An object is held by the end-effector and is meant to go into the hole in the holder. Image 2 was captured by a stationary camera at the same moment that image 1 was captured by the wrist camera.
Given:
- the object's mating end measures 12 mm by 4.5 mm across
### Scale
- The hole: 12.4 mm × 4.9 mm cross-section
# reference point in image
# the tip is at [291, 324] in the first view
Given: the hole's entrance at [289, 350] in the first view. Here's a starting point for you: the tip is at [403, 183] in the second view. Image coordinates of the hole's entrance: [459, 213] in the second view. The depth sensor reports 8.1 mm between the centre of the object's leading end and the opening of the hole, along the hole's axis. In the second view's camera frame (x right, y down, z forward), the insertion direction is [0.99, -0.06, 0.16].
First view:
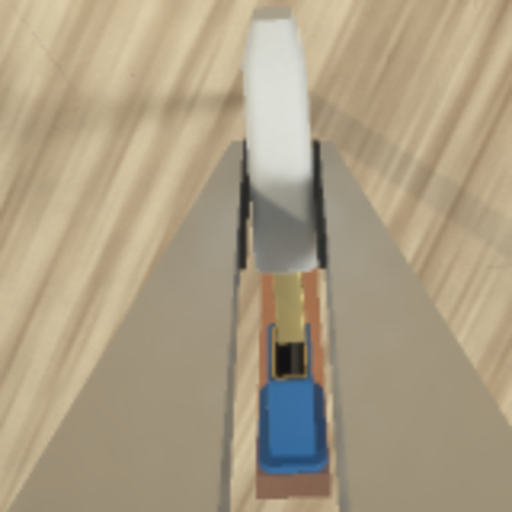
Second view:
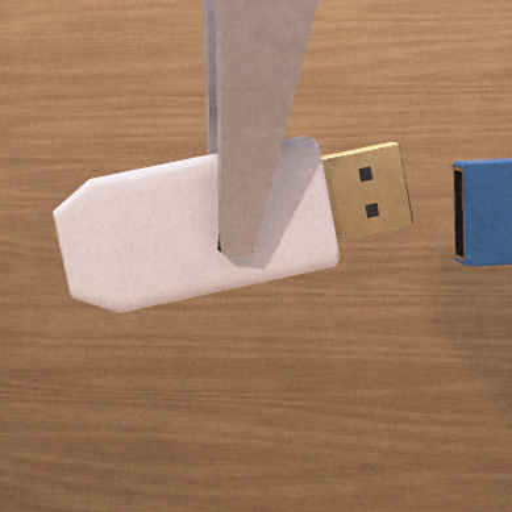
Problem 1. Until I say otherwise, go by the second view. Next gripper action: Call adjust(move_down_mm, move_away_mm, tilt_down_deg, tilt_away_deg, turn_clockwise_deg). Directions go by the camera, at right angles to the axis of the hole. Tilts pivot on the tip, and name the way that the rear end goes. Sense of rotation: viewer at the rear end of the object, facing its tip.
adjust(4.8, -0.1, -9, 1, 0)
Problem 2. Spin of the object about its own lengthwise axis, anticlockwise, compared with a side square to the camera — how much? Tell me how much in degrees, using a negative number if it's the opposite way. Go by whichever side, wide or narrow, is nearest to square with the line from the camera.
-7
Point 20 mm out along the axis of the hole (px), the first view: [285, 238]
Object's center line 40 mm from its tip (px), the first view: [275, 74]
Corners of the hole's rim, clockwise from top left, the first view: [274, 326], [303, 325], [305, 376], [274, 377]
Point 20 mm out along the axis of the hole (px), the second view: [323, 220]
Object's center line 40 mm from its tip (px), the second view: [131, 240]
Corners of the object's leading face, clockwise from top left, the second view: [392, 141], [399, 143], [414, 225], [406, 222]
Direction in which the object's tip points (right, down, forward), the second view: [0.96, -0.22, 0.16]
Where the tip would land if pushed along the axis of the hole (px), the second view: [457, 180]
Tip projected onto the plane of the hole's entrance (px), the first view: [292, 370]
